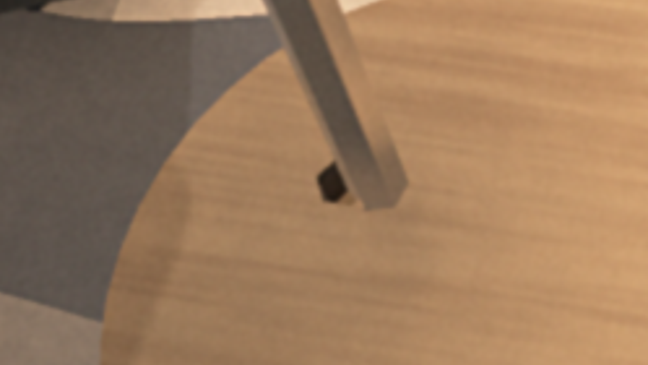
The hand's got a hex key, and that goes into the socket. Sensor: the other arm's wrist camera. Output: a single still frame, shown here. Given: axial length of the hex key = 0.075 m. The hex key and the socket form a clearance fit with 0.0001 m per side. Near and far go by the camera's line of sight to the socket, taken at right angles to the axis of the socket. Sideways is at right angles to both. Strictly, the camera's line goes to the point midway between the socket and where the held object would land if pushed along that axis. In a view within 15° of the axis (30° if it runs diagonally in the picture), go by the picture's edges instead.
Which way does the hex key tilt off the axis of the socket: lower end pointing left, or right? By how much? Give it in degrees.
left, 2°

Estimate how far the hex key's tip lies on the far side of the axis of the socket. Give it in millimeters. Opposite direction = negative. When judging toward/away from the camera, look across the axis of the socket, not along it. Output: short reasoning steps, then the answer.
Lower end at (379, 188), socket at (343, 181)
Gap along the axis ≈ 11.8 mm
Pushed straight in, it lands at (407, 241)
Its miss has a component of 82.3 px to the near side
Scale that way ≈ 8.76 px/mm
Offset = 82.3 / 8.76 = 9.4 mm
Final answer: -9.4

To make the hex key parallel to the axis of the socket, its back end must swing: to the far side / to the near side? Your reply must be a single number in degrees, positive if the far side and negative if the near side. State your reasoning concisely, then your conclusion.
If it were straight, the hex key would be seen about 30° from end-on
It's seen about 32° from end-on
Its back end leans 32 - 30 = 2° to the far side, so its lower end points to the near side
Final answer: -2

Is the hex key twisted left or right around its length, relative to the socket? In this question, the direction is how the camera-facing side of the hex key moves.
right

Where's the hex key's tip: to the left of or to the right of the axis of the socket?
right

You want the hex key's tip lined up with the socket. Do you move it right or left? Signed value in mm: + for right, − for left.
-2.7
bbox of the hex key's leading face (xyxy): [351, 164, 408, 212]
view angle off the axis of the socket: 31°
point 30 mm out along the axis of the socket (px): (254, 20)
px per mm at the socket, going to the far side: 8.6
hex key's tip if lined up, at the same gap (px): (312, 125)
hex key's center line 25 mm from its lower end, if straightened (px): (306, 46)
